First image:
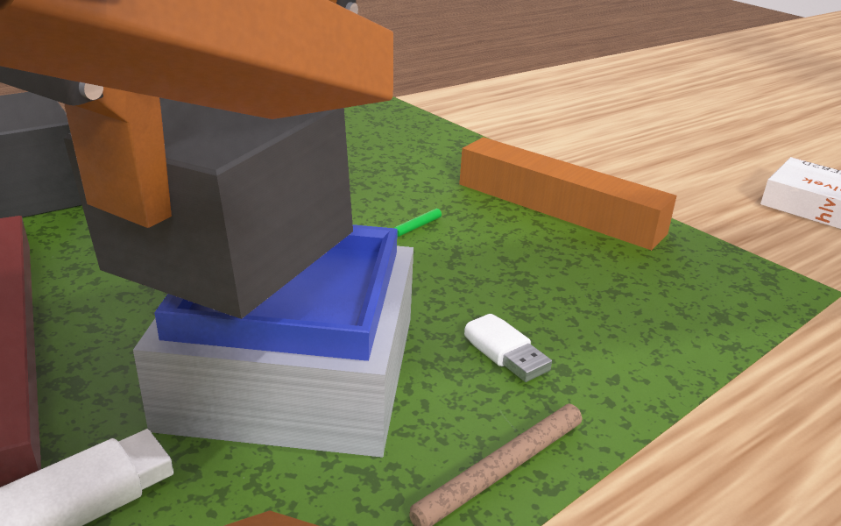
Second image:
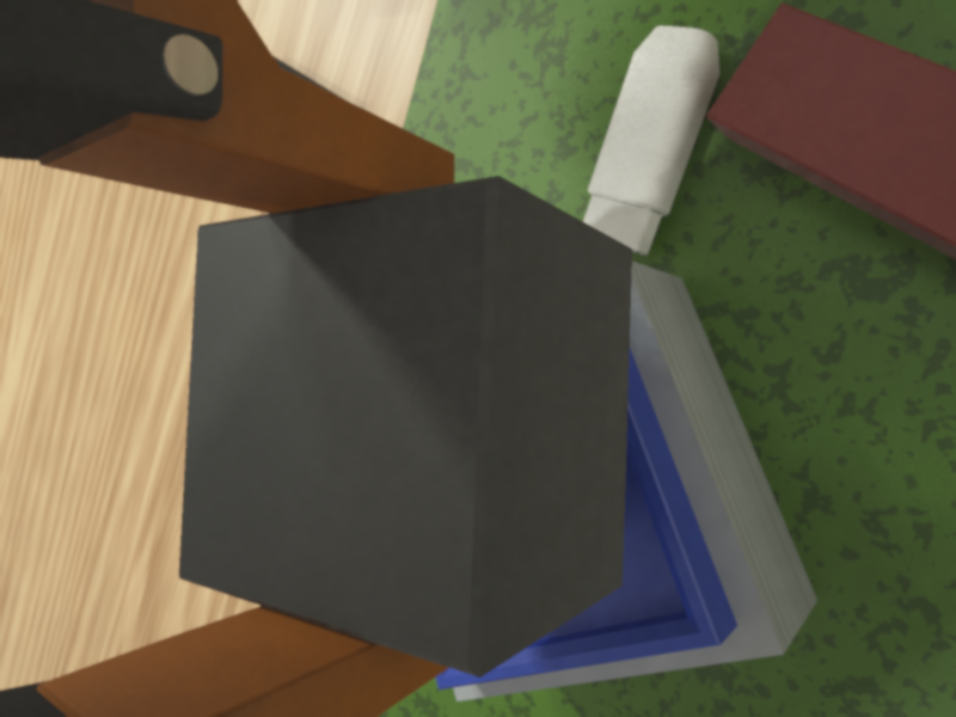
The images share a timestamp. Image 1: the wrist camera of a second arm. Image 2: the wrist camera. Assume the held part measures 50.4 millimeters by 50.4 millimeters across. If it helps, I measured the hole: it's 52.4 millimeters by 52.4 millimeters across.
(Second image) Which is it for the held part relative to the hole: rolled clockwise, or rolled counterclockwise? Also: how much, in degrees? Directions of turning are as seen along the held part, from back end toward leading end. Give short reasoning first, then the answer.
Across its leading end, its midline runs from (483, 549) to (493, 266)
Matched to the hole, that would run from (533, 547) to (448, 280)
So it's rolled about 23° clockwise
=> clockwise, 23°

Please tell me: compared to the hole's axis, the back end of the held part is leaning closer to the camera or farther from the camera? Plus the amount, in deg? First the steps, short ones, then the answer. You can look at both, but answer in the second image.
If it were straight, the held part would be seen about 35° from end-on
It's seen about 32° from end-on
Its back end leans 35 - 32 = 3° closer to the camera, so its leading end points farther from the camera
=> closer, 3°

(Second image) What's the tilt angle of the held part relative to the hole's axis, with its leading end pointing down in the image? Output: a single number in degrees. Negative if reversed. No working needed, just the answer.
1

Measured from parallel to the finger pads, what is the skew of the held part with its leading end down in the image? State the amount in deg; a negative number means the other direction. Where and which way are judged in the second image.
3

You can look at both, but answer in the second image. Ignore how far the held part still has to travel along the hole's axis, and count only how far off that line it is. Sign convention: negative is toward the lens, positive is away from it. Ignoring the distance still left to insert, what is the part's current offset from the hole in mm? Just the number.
-9.0

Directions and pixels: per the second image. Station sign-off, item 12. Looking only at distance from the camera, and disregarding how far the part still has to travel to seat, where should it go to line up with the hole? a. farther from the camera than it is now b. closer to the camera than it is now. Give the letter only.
a
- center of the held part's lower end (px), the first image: (231, 252)
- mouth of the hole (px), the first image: (288, 265)
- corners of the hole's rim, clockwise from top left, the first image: (232, 219), (383, 232), (356, 321), (175, 304)
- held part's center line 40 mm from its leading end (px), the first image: (209, 120)
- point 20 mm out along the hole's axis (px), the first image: (284, 208)
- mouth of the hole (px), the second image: (506, 505)
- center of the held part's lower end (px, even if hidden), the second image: (488, 406)
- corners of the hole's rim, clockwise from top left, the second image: (378, 421), (573, 324), (683, 622), (446, 666)
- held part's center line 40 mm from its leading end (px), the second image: (312, 409)
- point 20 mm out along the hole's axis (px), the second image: (439, 524)
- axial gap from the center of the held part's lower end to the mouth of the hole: 12.8 mm
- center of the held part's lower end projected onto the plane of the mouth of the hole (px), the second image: (527, 404)
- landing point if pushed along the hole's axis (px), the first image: (235, 290)
